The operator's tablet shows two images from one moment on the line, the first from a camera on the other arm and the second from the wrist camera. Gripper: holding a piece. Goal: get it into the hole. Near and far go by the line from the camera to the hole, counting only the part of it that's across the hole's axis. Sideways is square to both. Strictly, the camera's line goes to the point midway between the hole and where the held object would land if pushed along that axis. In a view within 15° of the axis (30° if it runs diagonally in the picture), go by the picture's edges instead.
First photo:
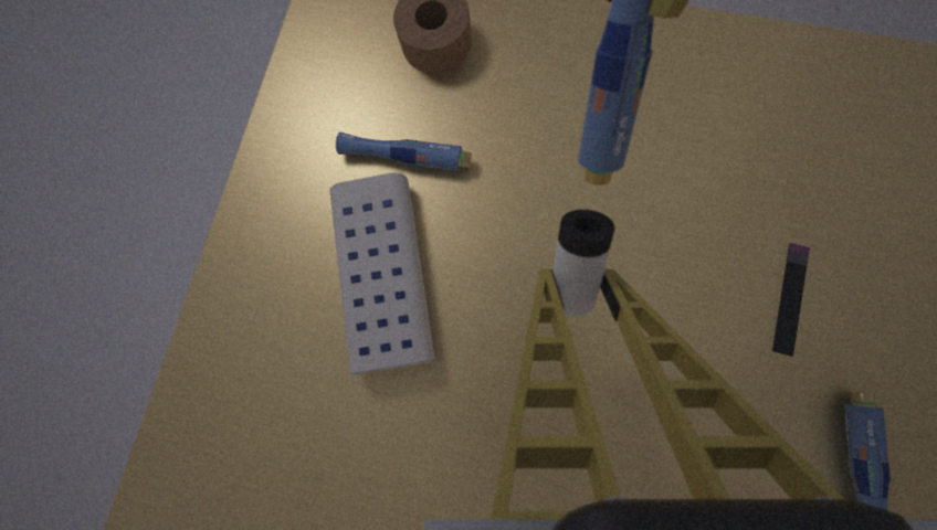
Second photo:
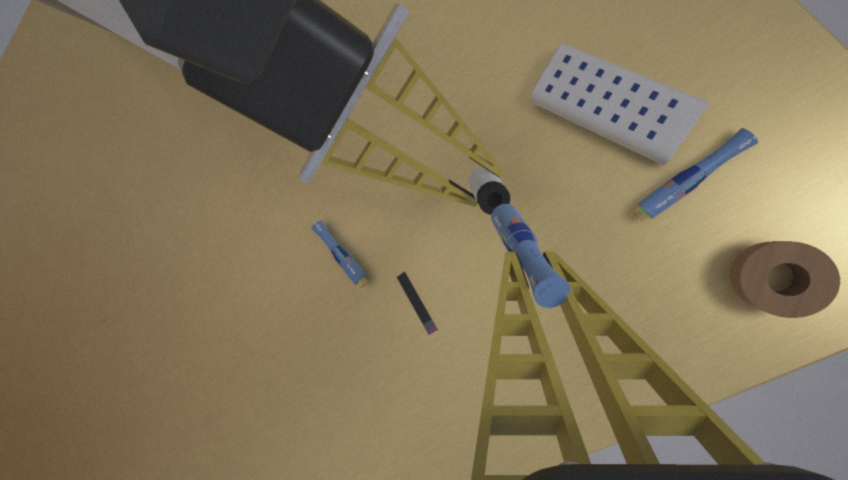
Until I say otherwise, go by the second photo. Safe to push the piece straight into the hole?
Yes. It's lined up and straight, so push it straight in.

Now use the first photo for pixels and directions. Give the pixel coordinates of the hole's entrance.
(587, 224)

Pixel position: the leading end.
(597, 178)

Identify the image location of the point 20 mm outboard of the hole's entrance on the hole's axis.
(598, 171)

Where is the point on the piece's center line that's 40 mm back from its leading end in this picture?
(626, 36)

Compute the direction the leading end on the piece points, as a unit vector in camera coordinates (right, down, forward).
[0.02, 0.74, 0.67]

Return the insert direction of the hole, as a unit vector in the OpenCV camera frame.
[0.02, 0.74, 0.67]

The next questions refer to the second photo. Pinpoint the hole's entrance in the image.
(494, 200)

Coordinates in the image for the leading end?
(501, 212)

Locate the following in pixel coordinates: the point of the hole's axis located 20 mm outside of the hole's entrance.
(503, 213)

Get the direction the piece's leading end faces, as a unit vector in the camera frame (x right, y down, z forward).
[-0.05, -0.44, 0.90]

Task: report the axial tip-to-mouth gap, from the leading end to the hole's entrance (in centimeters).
1.8 cm

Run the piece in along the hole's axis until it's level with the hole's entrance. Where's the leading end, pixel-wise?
(494, 200)

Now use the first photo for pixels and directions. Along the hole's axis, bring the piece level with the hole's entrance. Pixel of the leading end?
(587, 224)
